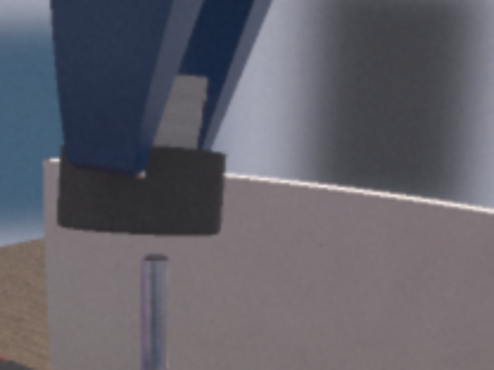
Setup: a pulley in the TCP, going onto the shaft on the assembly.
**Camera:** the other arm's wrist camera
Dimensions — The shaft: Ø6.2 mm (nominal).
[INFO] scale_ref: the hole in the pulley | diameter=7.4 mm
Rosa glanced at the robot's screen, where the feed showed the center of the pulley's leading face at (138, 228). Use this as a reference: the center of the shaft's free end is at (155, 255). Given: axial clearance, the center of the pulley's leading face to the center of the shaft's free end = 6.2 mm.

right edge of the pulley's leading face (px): (220, 233)
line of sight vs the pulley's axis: 86°
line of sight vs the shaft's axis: 79°
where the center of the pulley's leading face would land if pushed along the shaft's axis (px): (138, 256)
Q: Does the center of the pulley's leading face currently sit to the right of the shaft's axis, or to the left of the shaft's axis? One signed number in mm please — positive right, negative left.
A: -3.9
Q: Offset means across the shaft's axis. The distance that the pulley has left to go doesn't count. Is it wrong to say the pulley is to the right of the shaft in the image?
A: Yes
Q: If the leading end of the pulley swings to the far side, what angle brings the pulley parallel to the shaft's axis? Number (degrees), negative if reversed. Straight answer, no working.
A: +5
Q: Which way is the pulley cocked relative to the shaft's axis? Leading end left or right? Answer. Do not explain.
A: left
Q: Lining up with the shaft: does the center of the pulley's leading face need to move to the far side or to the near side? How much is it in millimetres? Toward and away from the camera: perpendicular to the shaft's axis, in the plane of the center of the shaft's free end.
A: Can't tell exactly from this view: probably between 8.0 mm to the near side and 5.0 mm to the far side. A closer look or another angle would help.
